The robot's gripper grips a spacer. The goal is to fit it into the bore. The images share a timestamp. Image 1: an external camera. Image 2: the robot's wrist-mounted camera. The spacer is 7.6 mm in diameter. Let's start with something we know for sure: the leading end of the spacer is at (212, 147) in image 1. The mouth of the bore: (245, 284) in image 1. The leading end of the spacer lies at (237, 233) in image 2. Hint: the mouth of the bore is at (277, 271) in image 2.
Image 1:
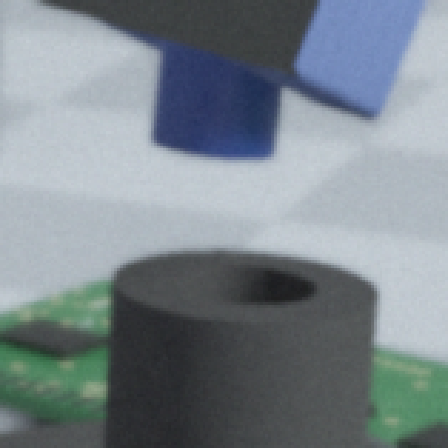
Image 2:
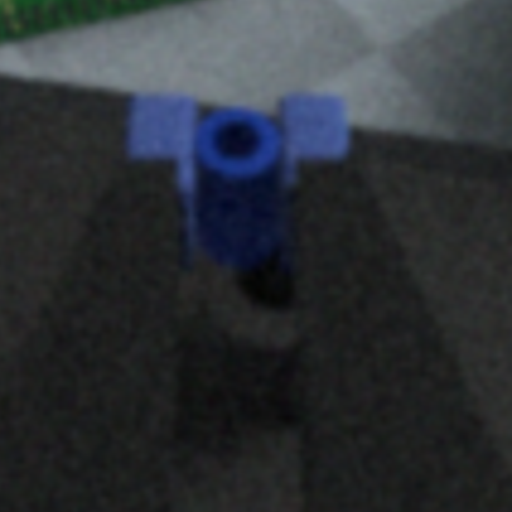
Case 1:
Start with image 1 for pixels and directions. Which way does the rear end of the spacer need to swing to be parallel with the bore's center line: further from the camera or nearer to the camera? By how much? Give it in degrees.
nearer, 3°
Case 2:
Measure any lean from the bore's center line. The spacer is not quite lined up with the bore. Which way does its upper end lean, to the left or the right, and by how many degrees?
To the right, 3°
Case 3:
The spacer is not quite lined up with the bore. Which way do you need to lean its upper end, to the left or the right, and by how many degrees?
To the left, 3°
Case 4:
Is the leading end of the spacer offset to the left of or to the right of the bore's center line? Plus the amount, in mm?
left, 2.5 mm
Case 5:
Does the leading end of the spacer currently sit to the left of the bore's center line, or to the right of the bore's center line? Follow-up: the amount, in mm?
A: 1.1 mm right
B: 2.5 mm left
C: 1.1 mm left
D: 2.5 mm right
B
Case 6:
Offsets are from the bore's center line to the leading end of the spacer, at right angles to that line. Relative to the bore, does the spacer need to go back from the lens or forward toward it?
Forward toward the lens, 3.1 mm.
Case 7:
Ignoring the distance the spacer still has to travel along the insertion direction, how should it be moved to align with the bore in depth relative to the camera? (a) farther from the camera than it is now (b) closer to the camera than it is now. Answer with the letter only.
b
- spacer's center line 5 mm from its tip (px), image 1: (222, 62)
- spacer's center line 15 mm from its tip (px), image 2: (236, 141)
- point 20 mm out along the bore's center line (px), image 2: (281, 167)
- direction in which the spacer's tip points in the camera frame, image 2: [0.00, 0.65, 0.76]
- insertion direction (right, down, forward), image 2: [0.00, 0.59, 0.81]
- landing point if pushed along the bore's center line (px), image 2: (237, 269)
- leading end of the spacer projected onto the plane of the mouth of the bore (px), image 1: (205, 268)
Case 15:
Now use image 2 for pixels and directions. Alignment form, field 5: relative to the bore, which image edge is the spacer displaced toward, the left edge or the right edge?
Left edge
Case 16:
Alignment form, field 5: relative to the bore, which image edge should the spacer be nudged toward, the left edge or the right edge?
Right edge
